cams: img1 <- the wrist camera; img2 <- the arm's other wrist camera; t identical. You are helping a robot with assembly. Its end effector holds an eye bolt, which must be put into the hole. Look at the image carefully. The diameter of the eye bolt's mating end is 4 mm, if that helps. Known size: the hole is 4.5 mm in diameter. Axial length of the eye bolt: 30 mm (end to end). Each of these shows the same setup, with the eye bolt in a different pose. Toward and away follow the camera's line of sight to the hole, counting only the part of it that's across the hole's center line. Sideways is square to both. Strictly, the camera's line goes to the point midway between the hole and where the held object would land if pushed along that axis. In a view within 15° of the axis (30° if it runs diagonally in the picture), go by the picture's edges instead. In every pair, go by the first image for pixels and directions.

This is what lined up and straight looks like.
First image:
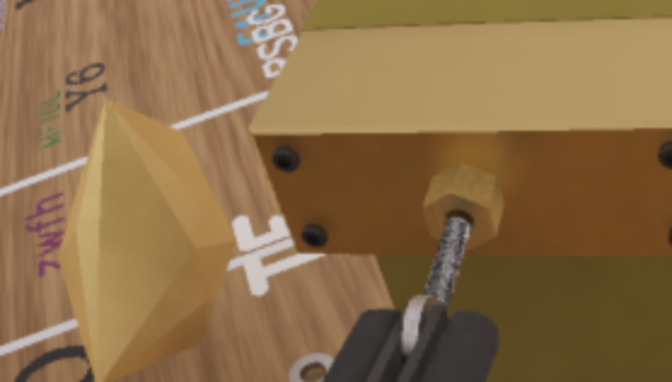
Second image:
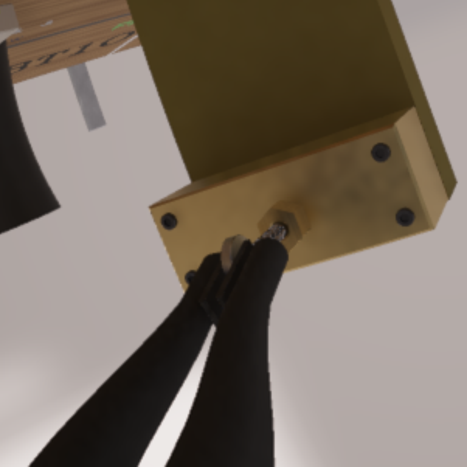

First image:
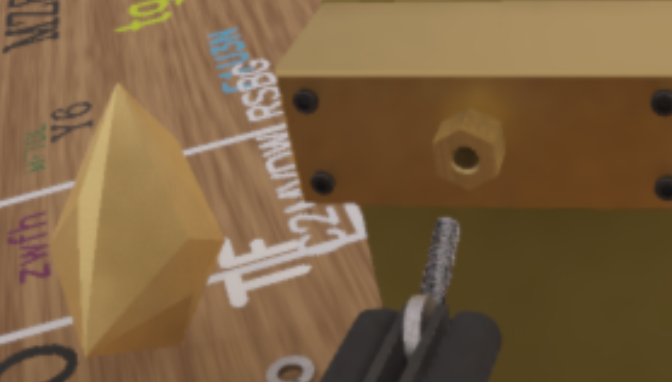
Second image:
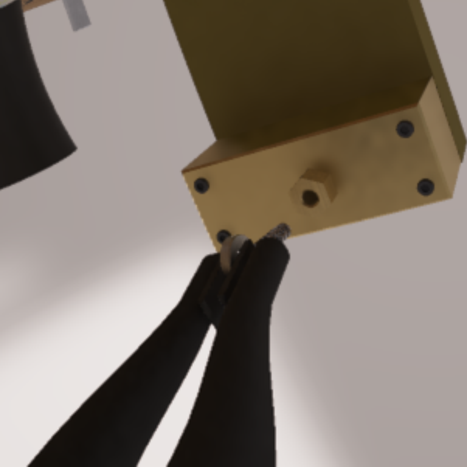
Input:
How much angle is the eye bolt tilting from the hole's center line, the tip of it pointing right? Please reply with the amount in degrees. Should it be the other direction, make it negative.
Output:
-6
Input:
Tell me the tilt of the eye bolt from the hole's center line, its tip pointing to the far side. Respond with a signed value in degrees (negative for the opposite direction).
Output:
-6
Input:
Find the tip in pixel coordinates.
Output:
x=447, y=226
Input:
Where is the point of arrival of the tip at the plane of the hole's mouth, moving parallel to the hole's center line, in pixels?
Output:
x=471, y=160
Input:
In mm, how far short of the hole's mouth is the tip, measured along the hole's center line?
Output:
19 mm

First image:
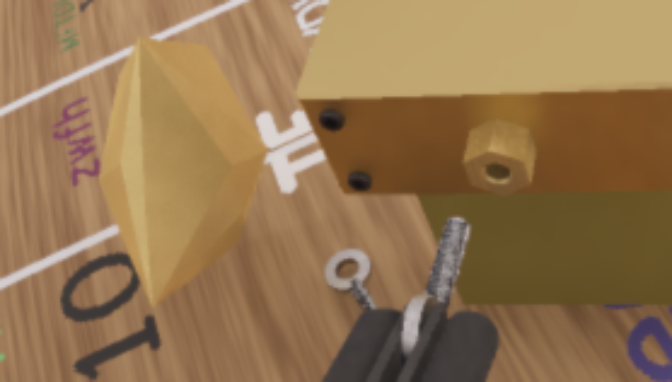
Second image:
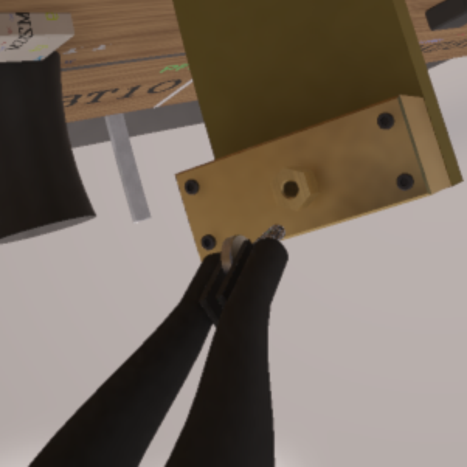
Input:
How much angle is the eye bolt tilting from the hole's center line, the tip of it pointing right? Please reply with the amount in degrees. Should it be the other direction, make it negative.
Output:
+4
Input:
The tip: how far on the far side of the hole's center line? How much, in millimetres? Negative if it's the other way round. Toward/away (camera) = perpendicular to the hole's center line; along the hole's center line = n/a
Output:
-9
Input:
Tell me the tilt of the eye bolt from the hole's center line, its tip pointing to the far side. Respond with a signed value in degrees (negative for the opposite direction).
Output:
+9
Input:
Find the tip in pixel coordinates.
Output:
x=457, y=226
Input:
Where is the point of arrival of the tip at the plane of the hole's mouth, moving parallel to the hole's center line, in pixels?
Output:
x=475, y=136
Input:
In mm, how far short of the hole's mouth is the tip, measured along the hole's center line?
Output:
18 mm

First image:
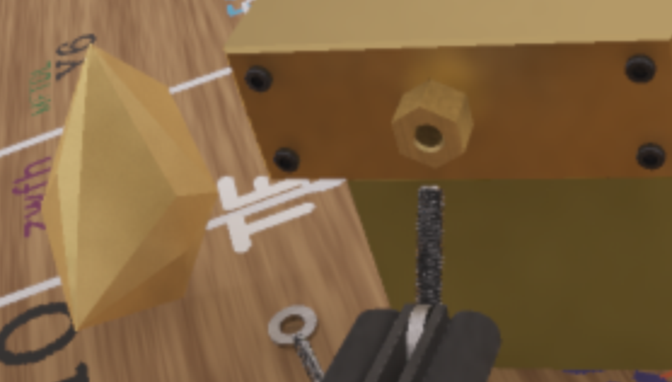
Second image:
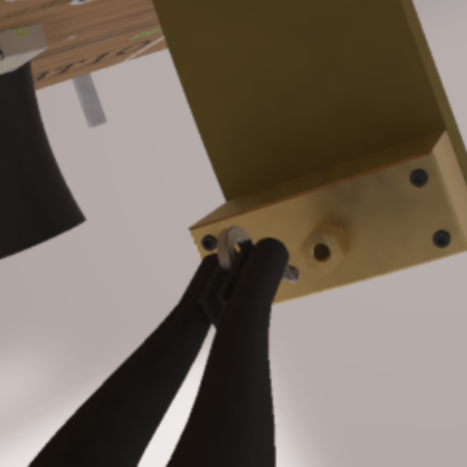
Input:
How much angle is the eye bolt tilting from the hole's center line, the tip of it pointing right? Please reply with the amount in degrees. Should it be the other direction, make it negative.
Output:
-17
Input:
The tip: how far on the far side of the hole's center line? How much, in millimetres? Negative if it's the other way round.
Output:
-2
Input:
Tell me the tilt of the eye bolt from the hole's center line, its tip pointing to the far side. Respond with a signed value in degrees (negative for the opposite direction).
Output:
-29
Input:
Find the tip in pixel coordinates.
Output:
x=431, y=190
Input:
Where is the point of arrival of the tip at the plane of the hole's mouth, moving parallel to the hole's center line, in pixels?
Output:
x=450, y=136
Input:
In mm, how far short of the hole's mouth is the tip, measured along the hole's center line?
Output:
12 mm

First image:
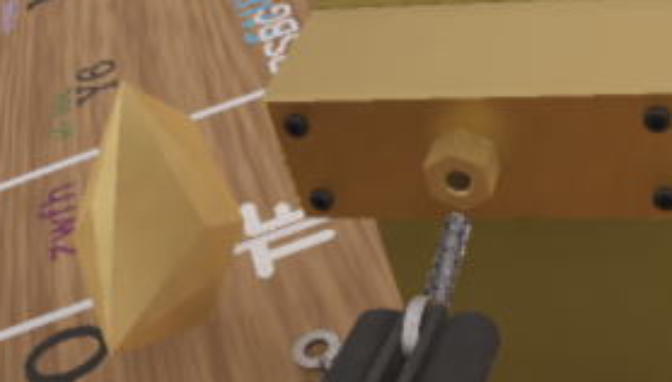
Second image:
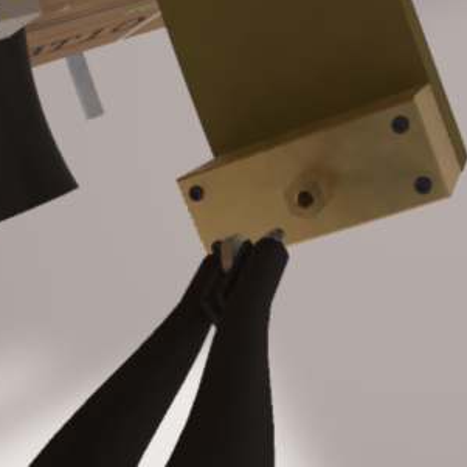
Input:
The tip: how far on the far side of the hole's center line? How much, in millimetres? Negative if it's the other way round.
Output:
-5
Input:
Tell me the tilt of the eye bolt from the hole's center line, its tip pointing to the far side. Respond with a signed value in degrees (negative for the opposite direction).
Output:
-3
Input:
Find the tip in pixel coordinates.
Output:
x=458, y=222
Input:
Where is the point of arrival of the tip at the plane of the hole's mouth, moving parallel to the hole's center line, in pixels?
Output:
x=477, y=163
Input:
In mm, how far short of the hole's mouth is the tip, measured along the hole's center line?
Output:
14 mm

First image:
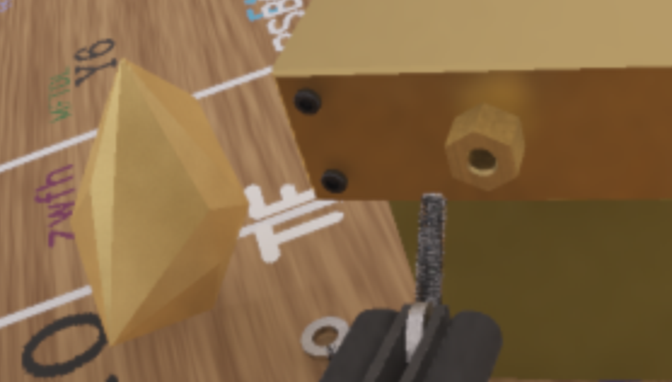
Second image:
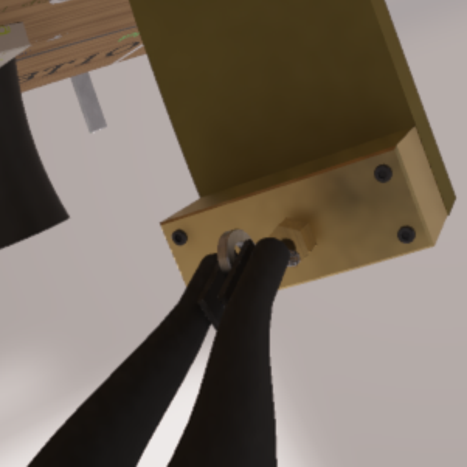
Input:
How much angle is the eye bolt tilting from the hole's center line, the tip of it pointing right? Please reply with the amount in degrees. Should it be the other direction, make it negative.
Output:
-13
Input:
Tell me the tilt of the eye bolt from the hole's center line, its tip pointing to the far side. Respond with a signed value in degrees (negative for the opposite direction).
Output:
-18
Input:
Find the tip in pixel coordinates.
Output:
x=433, y=199
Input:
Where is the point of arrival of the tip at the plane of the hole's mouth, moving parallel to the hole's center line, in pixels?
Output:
x=447, y=157
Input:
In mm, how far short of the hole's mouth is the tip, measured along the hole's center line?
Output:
10 mm
